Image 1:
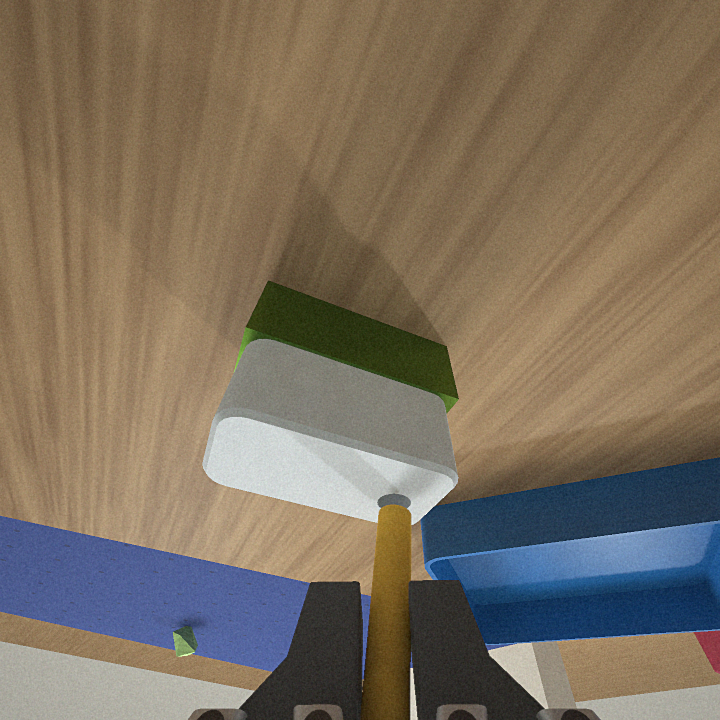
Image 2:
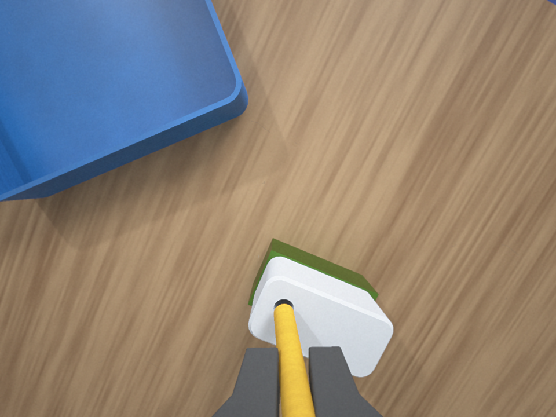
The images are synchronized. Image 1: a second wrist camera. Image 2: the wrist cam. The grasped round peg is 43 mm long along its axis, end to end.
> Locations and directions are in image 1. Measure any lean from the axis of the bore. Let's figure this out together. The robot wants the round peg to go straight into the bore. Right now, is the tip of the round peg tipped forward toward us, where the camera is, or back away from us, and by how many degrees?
Back away from us, 7 degrees.
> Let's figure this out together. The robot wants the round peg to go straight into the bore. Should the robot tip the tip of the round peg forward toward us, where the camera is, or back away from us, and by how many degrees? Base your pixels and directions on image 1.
Forward toward us, 7 degrees.
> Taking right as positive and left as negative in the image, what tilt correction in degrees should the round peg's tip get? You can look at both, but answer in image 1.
-4°
